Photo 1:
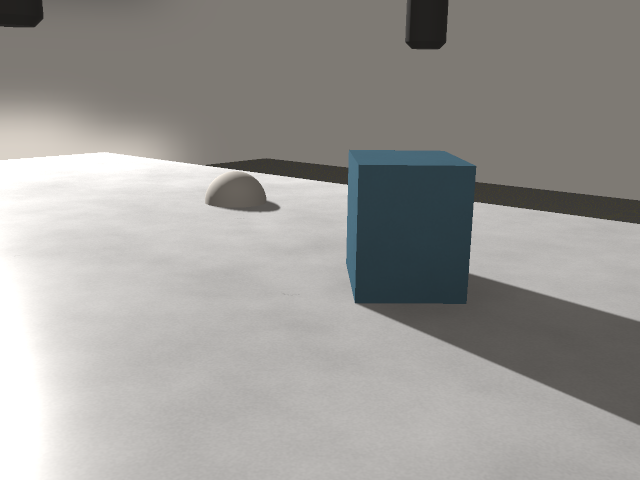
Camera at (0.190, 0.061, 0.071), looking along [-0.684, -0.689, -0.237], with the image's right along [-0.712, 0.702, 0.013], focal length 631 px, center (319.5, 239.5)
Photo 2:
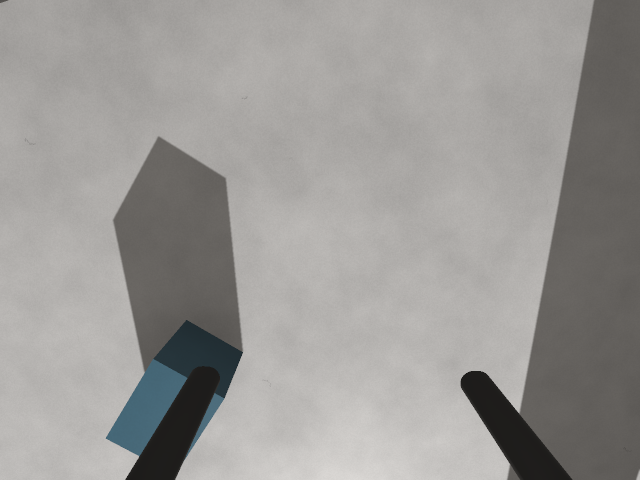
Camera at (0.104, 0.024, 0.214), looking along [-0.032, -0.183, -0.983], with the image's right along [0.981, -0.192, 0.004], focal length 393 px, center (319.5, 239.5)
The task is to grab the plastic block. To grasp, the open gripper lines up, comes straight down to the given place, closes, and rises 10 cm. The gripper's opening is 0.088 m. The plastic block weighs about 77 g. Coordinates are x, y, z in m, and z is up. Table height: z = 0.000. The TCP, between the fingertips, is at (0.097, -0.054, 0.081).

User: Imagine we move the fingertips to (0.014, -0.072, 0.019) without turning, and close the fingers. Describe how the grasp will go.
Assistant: It's held firmly, and lifts cleanly.

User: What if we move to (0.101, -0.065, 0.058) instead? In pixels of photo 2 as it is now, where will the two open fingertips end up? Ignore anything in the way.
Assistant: (248, 371) and (452, 374)

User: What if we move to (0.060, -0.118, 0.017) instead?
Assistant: (210, 431) and (367, 433)
